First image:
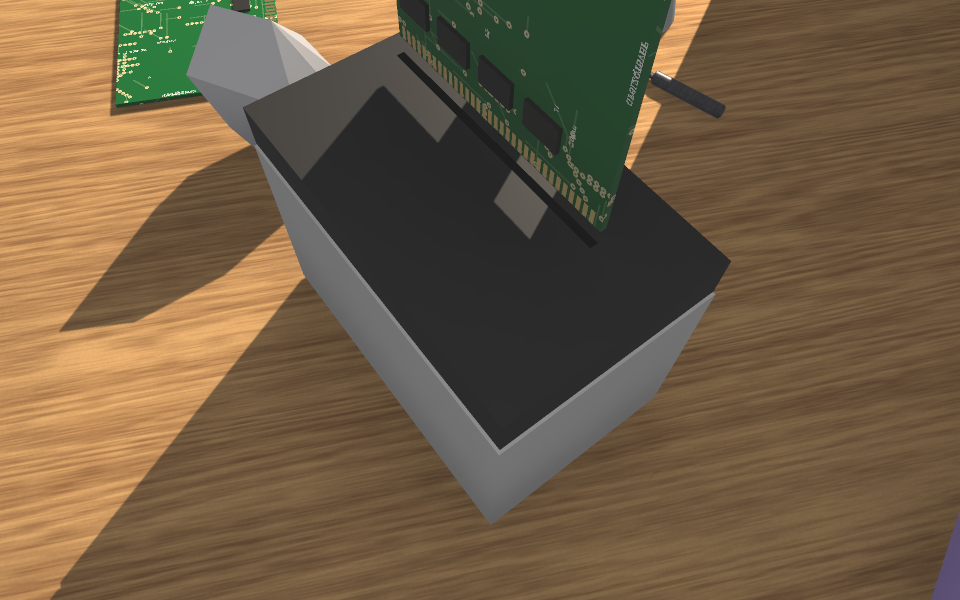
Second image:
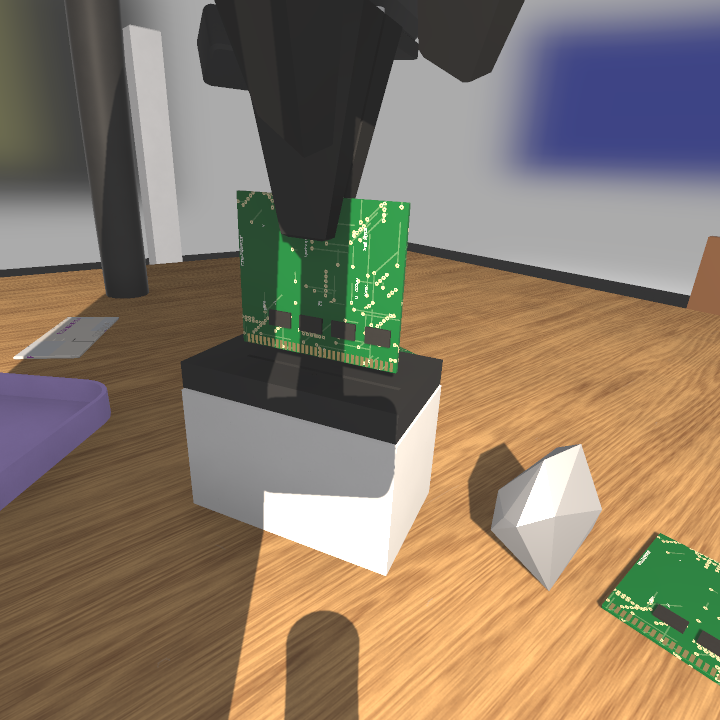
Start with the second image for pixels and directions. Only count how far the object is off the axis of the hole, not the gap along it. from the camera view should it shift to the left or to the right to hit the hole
to the right
